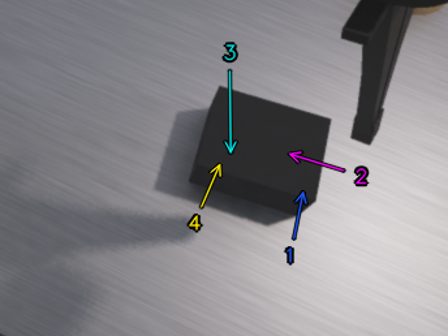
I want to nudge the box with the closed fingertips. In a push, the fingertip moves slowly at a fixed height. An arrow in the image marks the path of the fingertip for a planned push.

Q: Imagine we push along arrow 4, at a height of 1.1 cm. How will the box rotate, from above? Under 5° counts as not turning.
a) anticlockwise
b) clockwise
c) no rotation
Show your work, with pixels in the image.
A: The push goes from (201, 207) to (219, 164).
In the image, it goes mostly up.
The center of mass is at (258, 151). Projected to the push's height, it's at (255, 154).
The push's line passes left of the center of mass.
Pushing up, left of the center of mass, turns it clockwise.
Answer: b
